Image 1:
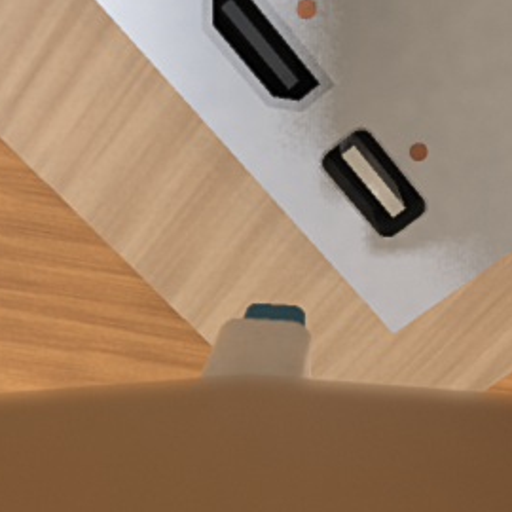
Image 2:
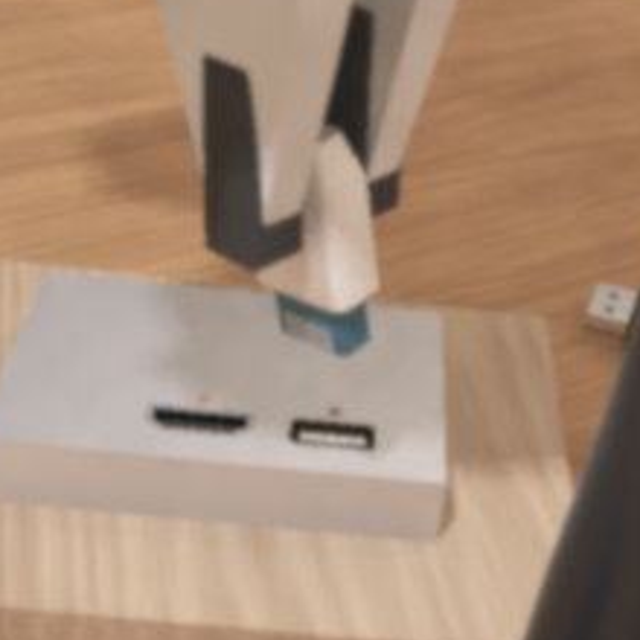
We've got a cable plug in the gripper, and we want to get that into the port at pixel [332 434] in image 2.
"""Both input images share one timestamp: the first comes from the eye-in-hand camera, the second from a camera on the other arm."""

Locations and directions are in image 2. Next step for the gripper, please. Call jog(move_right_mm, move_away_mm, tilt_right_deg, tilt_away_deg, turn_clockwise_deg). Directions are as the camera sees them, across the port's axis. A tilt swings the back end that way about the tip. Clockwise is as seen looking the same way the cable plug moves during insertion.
jog(2.5, 14.4, 12, 3, -40)
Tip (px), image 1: (274, 362)
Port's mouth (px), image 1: (374, 184)
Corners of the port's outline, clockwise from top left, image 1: (316, 160), (363, 124), (431, 208), (385, 242)
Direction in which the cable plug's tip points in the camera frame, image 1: [0.14, -0.46, 0.88]
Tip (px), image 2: (325, 335)
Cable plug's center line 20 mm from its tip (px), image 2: (306, 203)
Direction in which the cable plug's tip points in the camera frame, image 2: [0.08, 0.79, 0.61]
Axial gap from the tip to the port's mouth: 26 mm
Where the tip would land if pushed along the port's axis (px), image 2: (310, 489)
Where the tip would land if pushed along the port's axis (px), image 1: (262, 245)
